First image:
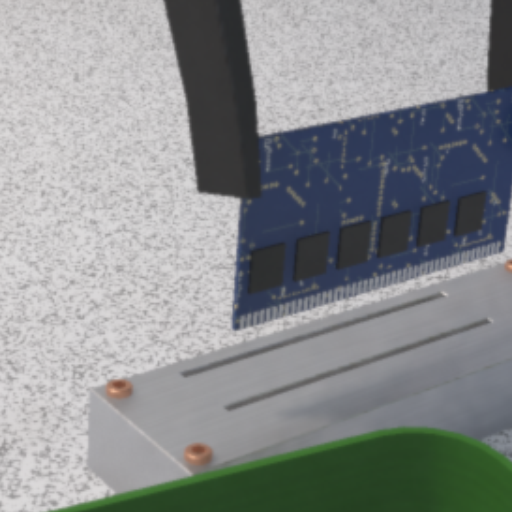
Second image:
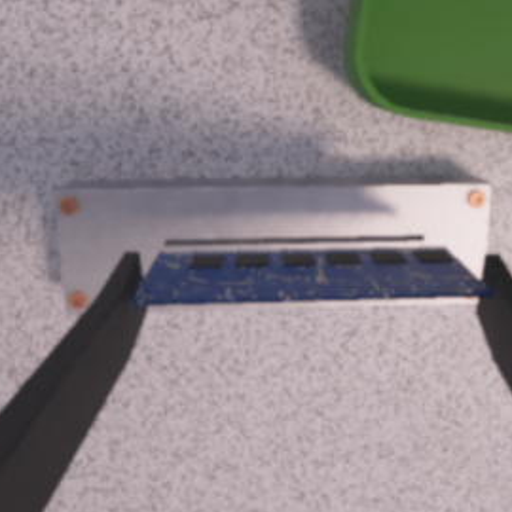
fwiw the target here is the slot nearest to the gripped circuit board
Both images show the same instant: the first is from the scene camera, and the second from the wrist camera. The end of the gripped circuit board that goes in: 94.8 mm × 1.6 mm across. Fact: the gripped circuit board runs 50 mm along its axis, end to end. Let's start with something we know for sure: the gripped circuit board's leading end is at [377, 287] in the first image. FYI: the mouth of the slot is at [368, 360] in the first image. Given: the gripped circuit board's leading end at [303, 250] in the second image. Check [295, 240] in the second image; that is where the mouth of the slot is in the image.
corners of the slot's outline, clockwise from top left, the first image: [230, 404], [482, 319], [488, 322], [235, 408]
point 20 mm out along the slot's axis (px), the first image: [375, 295]
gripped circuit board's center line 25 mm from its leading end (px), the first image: [387, 201]
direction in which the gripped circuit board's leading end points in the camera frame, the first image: [-0.09, 0.92, 0.38]
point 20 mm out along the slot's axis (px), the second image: [297, 254]
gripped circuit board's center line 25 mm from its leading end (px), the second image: [308, 271]
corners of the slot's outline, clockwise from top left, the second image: [169, 240], [419, 235], [419, 241], [170, 246]
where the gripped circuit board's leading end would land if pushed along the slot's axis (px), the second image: [300, 234]
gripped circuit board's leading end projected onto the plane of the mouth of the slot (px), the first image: [369, 366]
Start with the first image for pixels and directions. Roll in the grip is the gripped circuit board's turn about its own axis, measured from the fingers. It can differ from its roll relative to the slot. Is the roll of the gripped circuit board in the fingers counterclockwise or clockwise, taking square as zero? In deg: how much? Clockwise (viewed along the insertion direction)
1 deg counterclockwise
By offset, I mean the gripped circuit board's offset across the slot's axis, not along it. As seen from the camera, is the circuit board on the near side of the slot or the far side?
near
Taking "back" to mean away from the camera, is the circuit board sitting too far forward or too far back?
too far forward
